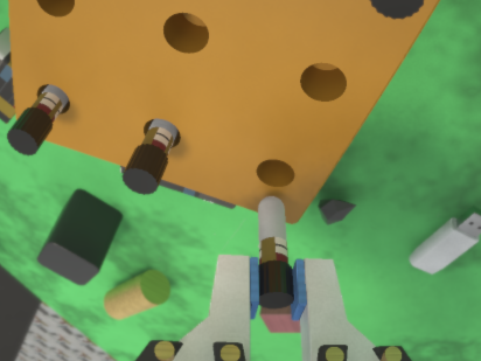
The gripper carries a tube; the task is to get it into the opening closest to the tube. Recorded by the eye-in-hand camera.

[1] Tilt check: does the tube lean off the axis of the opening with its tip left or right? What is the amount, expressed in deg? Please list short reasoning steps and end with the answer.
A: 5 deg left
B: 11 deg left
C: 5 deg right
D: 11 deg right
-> Tip at [270, 199]
30 mm back along its center line: [274, 285]
If it were straight, that would be at [253, 281]
The difference has a component of 21.2 px right
At about 3.69 px/mm, that's 21.2 / 3.69 = 5.7 mm
Its tail end leans asin(5.7 / 30) = 11° that way, so its tip points left
Final answer: B
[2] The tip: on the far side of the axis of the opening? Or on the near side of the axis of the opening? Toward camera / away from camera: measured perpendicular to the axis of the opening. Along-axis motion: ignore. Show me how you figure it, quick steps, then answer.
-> Tip at [270, 199], opening at [275, 173]
Gap along the axis ≈ 1.4 mm
Pushed straight in, it lands at [271, 196]
Its miss has a component of 22.8 px to the far side
Scale that way ≈ 2.27 px/mm
Offset = 22.8 / 2.27 = 10.0 mm
Final answer: far side
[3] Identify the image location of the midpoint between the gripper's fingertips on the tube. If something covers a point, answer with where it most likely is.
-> [274, 266]
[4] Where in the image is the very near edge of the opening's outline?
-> [278, 159]
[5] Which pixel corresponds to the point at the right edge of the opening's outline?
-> [294, 177]
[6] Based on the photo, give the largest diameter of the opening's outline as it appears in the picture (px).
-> 39
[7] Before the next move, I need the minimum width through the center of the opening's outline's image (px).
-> 27
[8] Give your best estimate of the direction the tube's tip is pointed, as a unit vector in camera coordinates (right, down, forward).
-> [0.04, -0.81, 0.58]
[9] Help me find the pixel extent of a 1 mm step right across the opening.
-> 3.4
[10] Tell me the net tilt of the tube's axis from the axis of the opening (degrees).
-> 11
